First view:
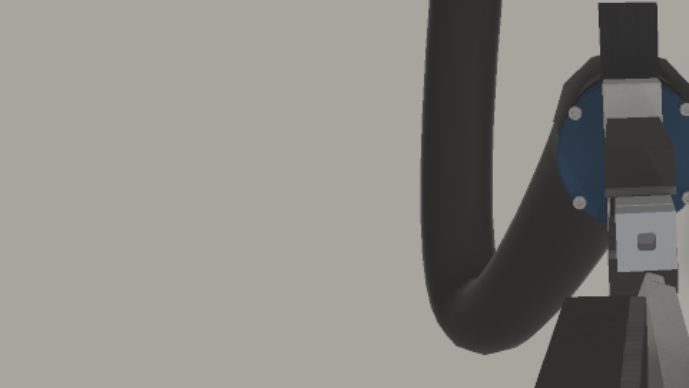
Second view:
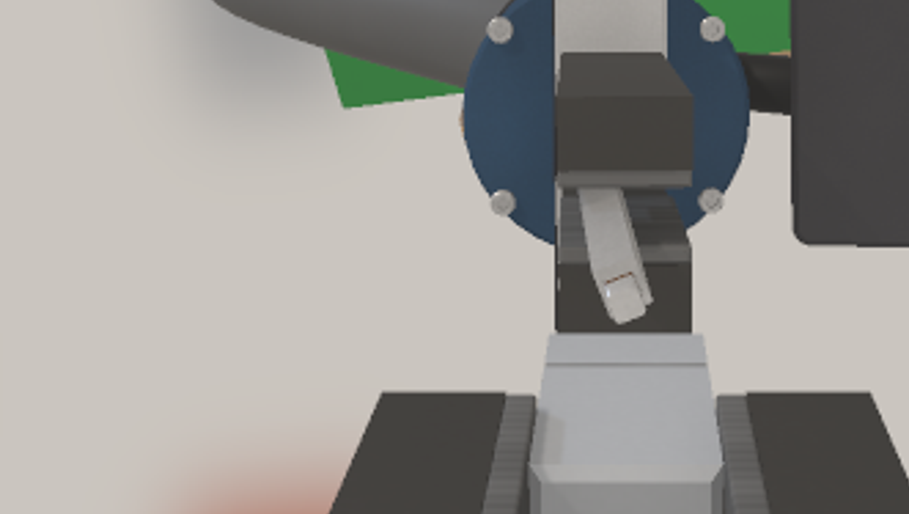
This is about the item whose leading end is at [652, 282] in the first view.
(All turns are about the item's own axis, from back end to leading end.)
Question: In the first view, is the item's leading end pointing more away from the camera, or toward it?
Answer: Away

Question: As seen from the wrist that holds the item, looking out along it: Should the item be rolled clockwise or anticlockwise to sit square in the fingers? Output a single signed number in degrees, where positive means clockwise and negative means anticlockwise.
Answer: -21

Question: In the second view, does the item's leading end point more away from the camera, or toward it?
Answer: Toward

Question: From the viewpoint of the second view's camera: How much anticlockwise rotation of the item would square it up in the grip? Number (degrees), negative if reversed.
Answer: -21

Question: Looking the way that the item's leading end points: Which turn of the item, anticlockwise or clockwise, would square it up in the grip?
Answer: Anticlockwise
